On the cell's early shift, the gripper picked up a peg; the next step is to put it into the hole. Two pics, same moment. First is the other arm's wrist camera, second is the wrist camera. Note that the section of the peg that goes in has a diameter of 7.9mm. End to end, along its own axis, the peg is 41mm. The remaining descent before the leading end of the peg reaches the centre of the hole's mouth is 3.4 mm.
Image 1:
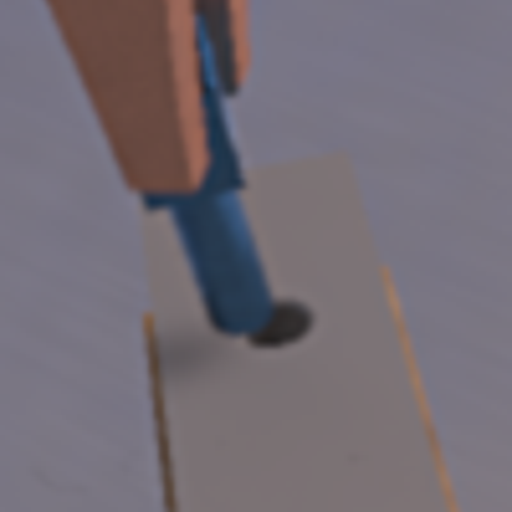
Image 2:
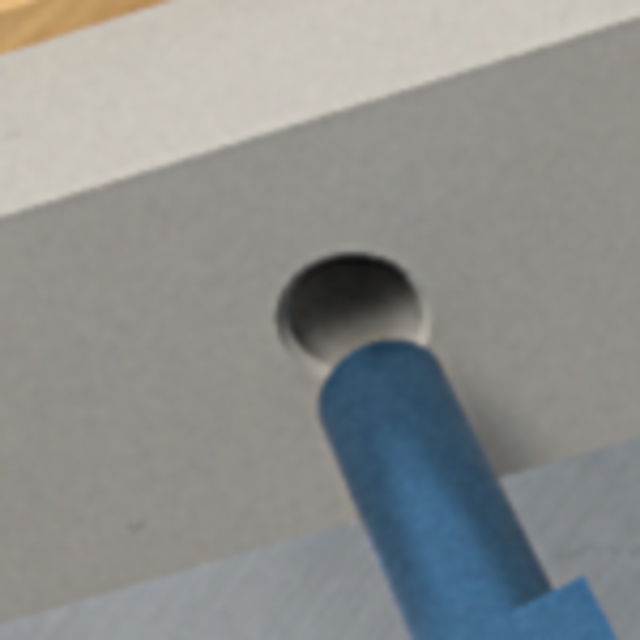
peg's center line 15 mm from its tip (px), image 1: x=212, y=226
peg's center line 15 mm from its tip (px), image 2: x=456, y=560

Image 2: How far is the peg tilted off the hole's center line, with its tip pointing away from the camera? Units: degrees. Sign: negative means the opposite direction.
1

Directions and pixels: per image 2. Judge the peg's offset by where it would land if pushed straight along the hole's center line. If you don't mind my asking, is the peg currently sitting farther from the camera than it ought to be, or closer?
farther

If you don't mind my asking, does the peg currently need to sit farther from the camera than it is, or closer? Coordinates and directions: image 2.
closer

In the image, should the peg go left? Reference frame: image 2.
Yes

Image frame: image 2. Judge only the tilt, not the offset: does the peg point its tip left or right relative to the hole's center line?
left
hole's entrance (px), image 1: x=274, y=323
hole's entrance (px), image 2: x=353, y=318
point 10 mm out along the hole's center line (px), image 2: x=349, y=423
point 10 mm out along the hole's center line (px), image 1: x=261, y=252
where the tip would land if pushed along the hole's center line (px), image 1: x=245, y=332
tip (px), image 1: x=241, y=308
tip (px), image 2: x=382, y=396
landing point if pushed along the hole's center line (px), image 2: x=383, y=362
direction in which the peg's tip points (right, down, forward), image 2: [-0.28, -0.32, 0.90]
